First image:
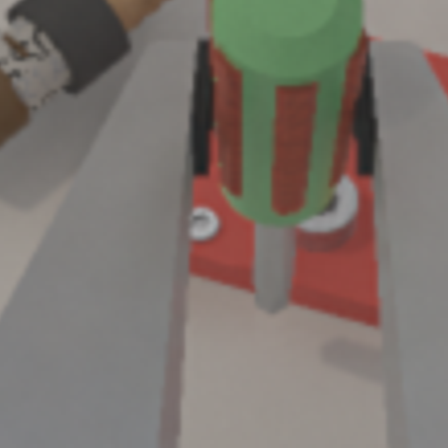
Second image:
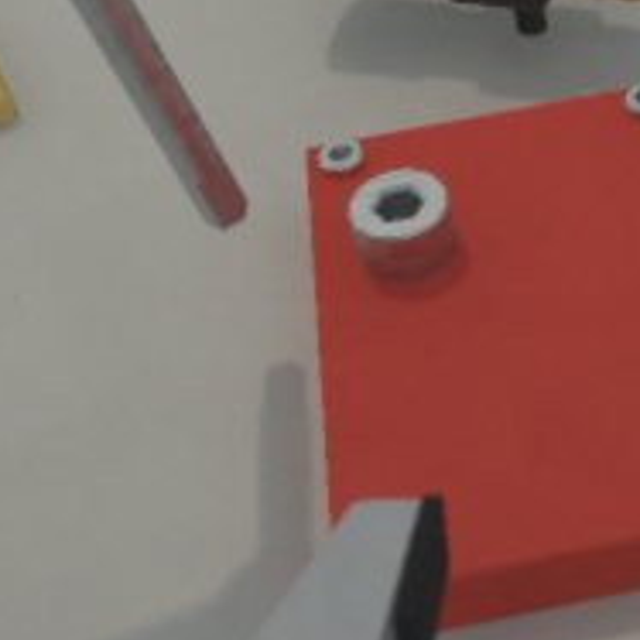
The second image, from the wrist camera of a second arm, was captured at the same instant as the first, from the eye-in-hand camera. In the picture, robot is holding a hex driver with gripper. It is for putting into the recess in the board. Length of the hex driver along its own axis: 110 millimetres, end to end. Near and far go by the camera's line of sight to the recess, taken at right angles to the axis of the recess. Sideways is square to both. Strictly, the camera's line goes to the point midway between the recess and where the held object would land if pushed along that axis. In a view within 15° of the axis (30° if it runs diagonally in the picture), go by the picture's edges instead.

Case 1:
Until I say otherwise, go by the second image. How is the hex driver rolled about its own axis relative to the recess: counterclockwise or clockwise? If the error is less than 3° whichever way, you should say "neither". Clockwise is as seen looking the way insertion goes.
Counterclockwise
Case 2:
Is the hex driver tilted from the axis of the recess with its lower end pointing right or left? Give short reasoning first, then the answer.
Lower end at (228, 214)
30 mm back along its center line: (138, 62)
If it were straight, that would be at (166, 44)
The difference has a component of 31.2 px left
At about 8.3 px/mm, that's 31.2 / 8.3 = 3.8 mm
Its tail end leans asin(3.8 / 30) = 7° that way, so its lower end points right
=> Right
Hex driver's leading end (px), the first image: (272, 298)
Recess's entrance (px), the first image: (319, 197)
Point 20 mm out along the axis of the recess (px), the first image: (320, 142)
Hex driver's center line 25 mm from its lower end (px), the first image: (274, 254)
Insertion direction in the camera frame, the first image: [0.02, 0.66, 0.75]
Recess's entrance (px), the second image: (398, 202)
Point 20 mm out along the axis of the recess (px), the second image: (367, 93)
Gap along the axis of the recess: 2.4 mm
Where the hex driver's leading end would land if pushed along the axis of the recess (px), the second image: (232, 227)
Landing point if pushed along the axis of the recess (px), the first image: (272, 304)
